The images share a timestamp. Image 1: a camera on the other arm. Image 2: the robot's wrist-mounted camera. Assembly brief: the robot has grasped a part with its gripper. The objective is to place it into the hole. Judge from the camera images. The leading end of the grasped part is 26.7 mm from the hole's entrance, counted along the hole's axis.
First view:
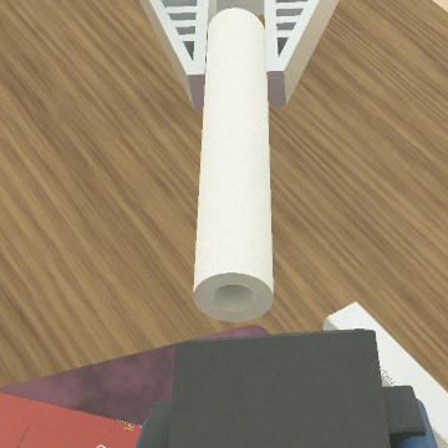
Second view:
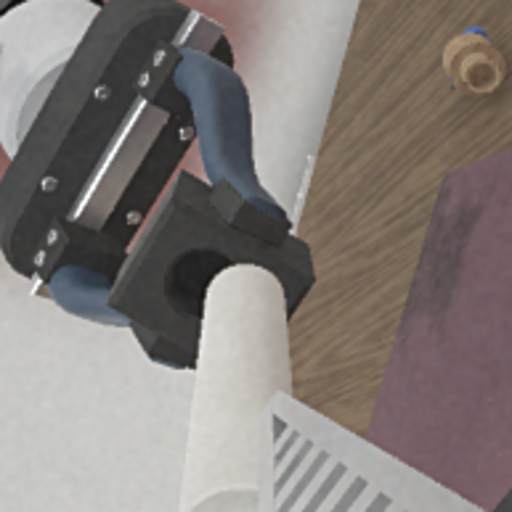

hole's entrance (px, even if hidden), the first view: (276, 384)
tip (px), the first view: (233, 298)
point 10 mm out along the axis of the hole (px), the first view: (275, 341)
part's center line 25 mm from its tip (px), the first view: (234, 217)
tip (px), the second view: (245, 301)
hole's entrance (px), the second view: (204, 285)
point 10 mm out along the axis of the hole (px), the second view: (202, 298)
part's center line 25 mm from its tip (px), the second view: (244, 340)
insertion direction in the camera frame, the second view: [-0.04, -0.48, 0.88]
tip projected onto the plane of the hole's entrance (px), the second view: (246, 268)
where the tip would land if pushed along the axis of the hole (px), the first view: (232, 403)
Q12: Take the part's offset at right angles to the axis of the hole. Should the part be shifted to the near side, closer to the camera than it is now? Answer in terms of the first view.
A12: Yes
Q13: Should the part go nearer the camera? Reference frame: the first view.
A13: Yes
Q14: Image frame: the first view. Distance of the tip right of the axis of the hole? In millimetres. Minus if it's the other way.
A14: -9
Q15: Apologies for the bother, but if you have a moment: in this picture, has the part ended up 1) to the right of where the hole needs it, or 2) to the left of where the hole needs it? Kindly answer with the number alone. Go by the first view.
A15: 2
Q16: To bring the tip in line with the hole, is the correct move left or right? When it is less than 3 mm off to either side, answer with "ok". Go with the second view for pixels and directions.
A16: left
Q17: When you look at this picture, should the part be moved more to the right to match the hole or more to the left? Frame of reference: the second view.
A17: left
